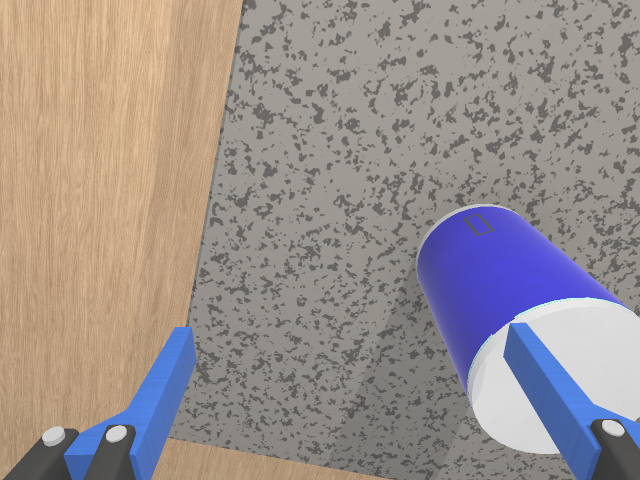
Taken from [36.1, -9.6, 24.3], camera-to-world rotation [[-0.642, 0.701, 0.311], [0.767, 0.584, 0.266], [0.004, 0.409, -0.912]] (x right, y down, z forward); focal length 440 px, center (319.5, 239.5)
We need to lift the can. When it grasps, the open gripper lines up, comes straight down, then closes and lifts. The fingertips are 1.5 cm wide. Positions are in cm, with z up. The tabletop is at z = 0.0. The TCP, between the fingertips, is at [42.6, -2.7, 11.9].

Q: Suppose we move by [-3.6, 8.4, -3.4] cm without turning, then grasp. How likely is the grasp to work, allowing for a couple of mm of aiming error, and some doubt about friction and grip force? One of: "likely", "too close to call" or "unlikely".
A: likely

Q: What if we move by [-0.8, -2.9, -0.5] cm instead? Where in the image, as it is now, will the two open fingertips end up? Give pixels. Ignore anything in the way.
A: [138, 275] and [462, 271]

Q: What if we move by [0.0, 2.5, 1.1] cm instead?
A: [249, 404] and [568, 400]

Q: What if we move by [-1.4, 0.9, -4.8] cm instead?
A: [257, 267] and [502, 264]
